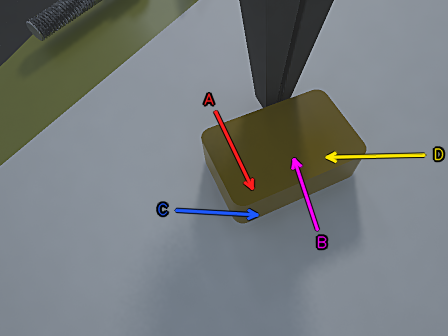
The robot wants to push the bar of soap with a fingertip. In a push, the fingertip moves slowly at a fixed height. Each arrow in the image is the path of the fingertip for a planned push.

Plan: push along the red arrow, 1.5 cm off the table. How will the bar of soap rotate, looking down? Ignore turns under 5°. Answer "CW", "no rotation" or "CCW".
CCW
